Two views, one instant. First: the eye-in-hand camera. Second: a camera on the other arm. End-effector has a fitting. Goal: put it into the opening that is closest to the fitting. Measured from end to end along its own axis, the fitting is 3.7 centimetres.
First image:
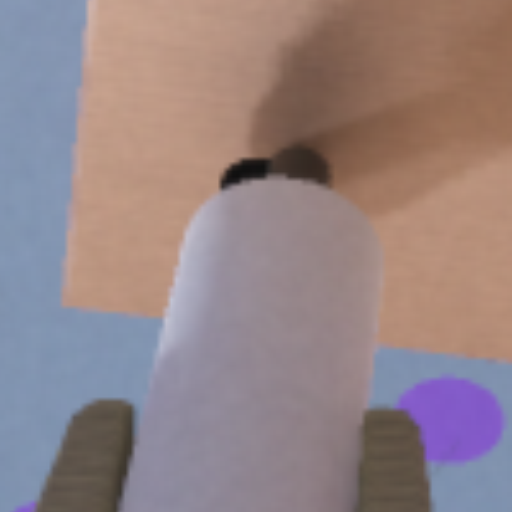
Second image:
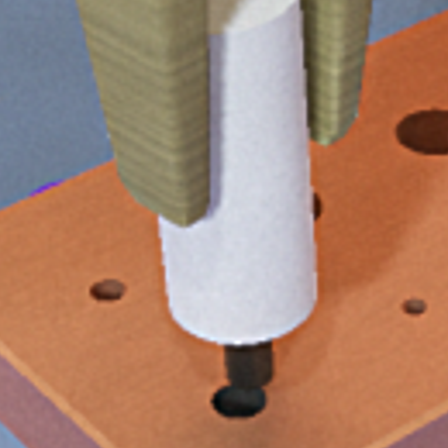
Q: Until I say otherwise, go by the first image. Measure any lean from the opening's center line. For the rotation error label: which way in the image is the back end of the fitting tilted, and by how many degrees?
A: Left, 2.0°
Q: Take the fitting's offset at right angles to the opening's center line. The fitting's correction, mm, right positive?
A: -3 mm
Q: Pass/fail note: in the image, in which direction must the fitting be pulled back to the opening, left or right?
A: Left
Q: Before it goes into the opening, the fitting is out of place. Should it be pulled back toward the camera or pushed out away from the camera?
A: Pushed out
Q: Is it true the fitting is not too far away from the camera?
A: Yes
